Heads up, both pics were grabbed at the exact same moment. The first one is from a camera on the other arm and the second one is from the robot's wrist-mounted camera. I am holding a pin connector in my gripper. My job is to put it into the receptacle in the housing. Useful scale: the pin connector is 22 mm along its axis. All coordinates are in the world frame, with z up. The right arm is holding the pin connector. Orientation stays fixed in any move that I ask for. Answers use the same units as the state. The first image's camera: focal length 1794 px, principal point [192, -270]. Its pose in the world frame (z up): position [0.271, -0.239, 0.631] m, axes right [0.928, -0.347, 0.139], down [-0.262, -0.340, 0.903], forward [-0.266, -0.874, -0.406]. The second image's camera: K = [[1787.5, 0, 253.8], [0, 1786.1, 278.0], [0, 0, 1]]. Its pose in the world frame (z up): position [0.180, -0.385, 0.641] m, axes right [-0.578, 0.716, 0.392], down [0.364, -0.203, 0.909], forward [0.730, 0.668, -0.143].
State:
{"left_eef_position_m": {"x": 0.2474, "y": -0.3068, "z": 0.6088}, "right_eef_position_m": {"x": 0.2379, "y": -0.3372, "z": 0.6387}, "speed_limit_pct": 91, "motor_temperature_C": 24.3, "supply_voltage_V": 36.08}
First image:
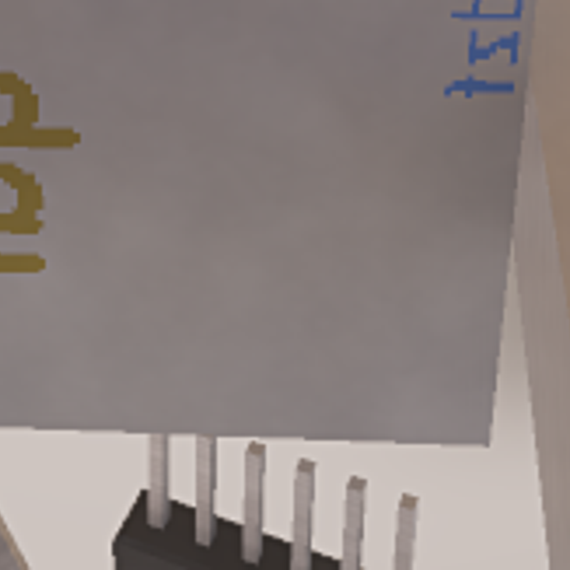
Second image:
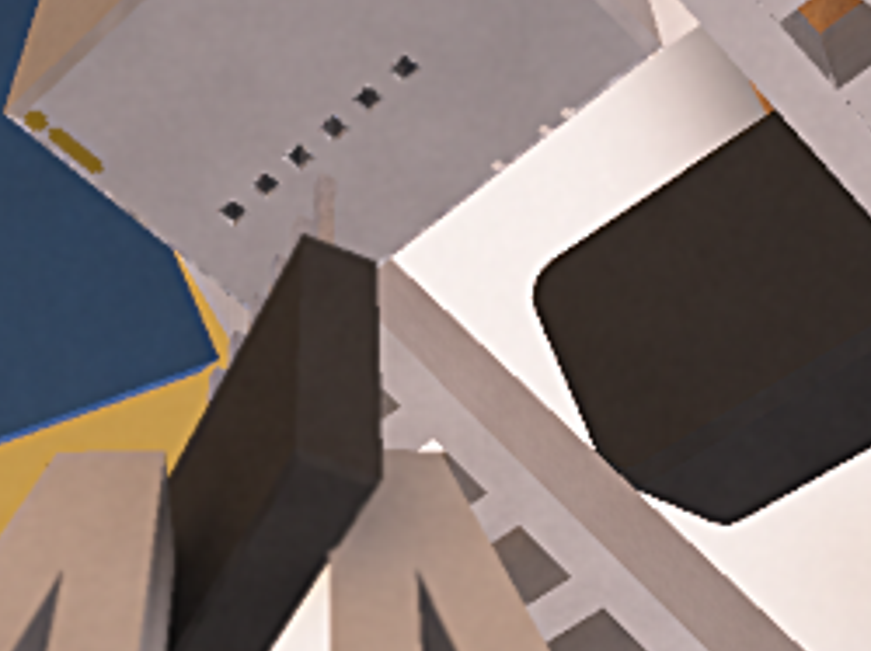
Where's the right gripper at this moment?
{"x": 0.2379, "y": -0.3372, "z": 0.6387}
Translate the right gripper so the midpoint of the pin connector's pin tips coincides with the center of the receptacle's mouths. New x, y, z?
{"x": 0.2391, "y": -0.3291, "z": 0.6320}
